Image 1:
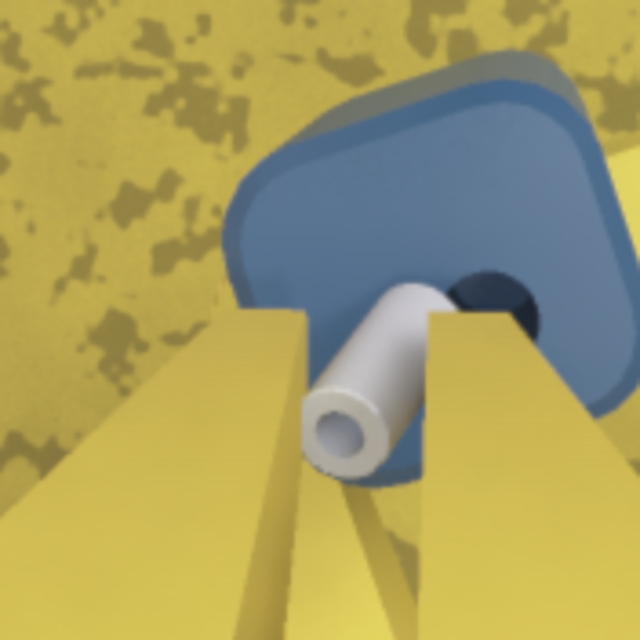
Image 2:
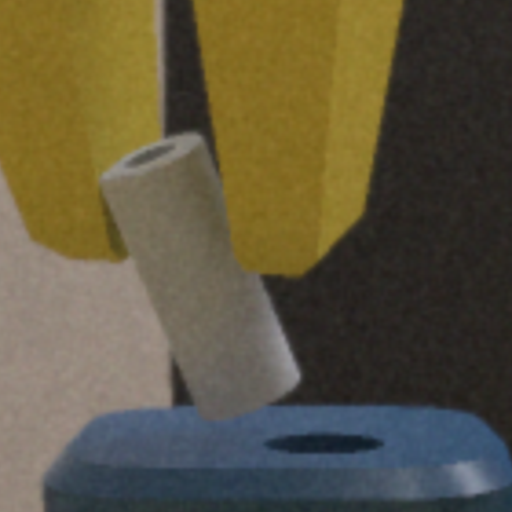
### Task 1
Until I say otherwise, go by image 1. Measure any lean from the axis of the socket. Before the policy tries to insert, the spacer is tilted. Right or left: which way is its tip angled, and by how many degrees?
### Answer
Right, 15.9 degrees
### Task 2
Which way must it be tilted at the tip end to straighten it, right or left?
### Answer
left
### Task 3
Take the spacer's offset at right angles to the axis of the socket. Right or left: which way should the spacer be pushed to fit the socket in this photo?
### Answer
It should be pushed to the right.
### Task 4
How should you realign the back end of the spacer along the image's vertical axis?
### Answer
Tilt it up
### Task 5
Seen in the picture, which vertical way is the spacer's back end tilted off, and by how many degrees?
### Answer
Down, 16.9°
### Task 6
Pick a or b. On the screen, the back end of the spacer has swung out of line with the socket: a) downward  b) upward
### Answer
a
